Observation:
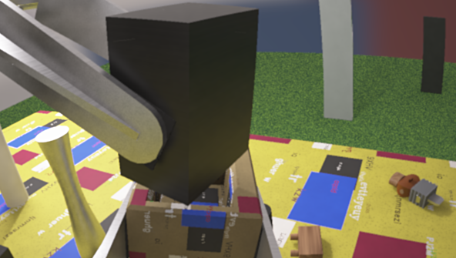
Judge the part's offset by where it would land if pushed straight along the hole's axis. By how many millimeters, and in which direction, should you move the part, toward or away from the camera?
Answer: 10 mm away from the camera

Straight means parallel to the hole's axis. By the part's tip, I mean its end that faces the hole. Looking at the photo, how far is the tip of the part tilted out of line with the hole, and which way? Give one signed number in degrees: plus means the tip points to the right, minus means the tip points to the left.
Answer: 2°

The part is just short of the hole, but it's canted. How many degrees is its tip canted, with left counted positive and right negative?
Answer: -2°

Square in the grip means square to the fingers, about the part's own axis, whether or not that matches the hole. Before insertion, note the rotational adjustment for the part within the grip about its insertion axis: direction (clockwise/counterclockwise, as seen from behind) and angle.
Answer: Counterclockwise, 9°

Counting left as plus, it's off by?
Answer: 3 mm

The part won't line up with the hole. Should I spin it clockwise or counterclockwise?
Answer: Spin it 31° counterclockwise.

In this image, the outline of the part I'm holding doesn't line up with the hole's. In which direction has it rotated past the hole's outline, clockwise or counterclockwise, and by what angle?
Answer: Clockwise, 31°.
